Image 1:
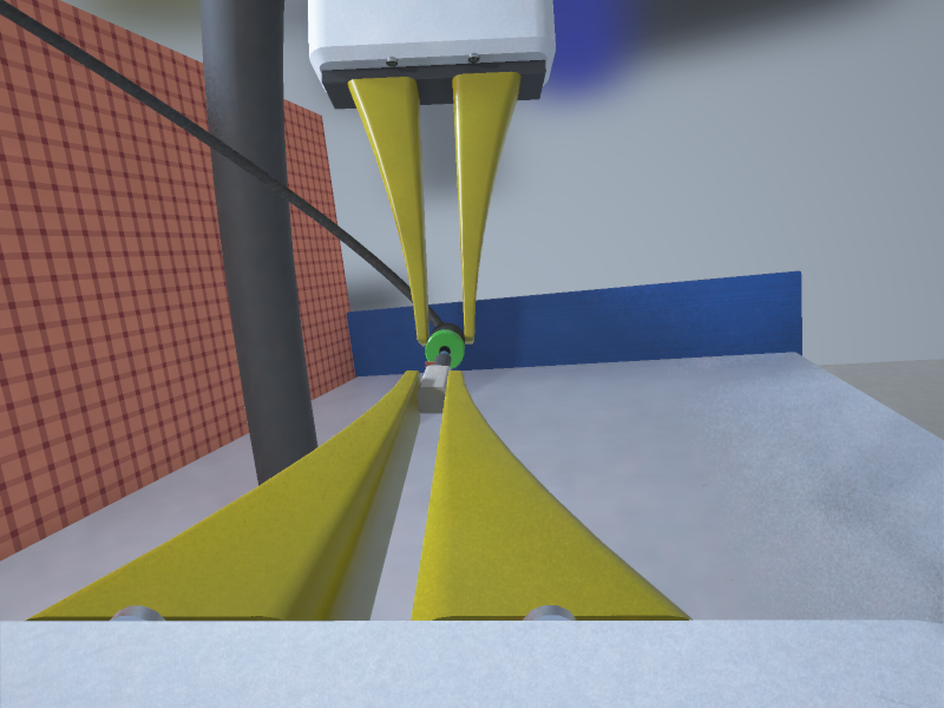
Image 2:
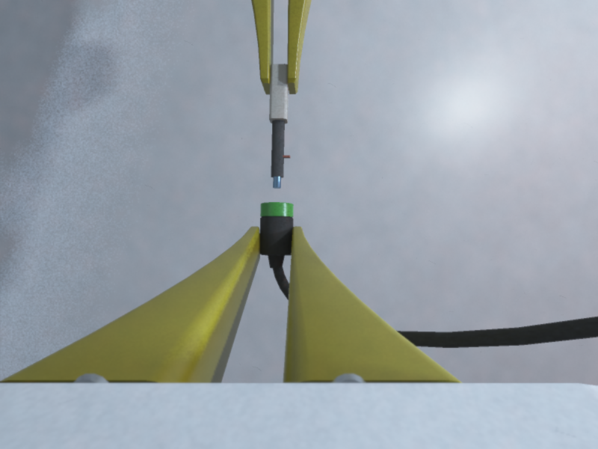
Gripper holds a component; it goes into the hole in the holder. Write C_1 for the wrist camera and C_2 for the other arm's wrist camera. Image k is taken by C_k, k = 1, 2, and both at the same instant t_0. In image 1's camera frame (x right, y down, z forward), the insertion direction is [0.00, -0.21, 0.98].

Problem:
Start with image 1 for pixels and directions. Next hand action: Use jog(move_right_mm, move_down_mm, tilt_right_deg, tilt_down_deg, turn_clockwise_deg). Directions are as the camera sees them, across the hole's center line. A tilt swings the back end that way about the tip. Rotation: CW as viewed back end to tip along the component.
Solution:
jog(-0.2, 0.0, 0, 0, 0)
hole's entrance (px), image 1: [444, 351]
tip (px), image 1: [444, 355]
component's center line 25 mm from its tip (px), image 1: [440, 371]
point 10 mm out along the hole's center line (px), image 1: [443, 357]
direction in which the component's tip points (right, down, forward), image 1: [0.01, -0.20, 0.98]
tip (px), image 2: [276, 188]
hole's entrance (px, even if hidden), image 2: [277, 203]
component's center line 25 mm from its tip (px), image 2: [278, 135]
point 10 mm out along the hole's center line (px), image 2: [277, 182]
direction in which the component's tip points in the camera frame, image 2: [-0.02, 1.00, -0.04]
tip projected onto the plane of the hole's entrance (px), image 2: [276, 203]
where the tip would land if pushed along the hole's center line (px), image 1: [445, 351]
